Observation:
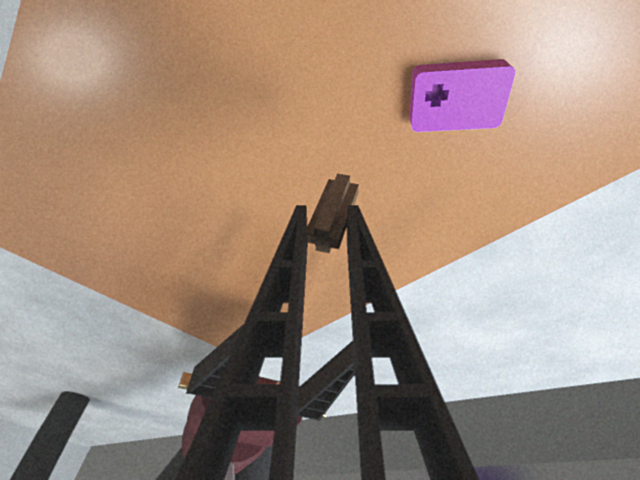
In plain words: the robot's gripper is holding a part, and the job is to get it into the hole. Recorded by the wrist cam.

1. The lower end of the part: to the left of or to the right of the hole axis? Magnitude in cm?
left, 4.52 cm
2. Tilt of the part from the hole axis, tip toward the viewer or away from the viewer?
toward
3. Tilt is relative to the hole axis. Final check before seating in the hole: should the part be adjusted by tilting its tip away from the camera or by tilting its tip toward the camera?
It should be adjusted by tilting its tip 3° away from the camera.
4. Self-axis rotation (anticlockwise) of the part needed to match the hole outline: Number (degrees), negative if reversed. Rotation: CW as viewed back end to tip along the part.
5
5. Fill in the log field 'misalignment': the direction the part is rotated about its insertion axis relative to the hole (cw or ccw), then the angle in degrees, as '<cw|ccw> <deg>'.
cw 5
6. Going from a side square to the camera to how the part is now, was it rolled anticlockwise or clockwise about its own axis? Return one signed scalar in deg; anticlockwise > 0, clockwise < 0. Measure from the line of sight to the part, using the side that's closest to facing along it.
15
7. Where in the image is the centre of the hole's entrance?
[436, 95]
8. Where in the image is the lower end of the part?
[343, 186]
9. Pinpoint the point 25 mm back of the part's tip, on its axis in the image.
[323, 236]
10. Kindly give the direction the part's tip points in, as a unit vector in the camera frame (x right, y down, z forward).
[0.28, -0.73, 0.62]
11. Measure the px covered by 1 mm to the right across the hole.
2.0
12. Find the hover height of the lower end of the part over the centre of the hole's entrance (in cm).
8.18 cm
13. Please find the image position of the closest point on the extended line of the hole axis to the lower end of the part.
[475, 184]
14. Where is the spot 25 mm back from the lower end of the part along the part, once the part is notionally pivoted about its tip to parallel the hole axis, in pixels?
[340, 232]
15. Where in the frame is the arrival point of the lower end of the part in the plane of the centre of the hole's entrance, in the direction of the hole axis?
[348, 98]
